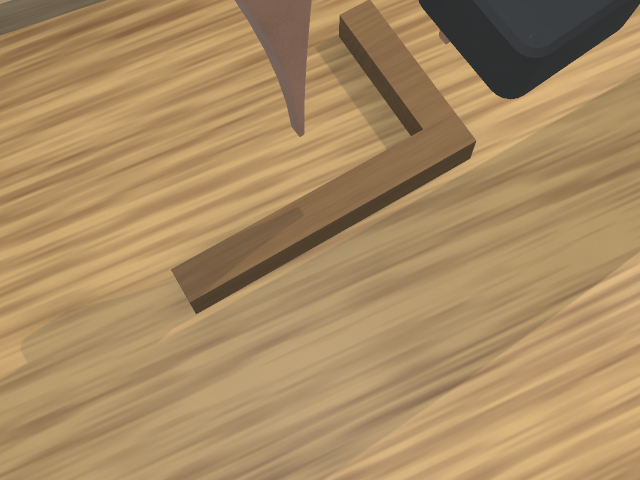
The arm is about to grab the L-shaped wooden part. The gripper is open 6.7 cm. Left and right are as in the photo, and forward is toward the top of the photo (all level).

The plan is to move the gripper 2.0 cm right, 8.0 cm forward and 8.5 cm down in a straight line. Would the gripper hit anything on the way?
No
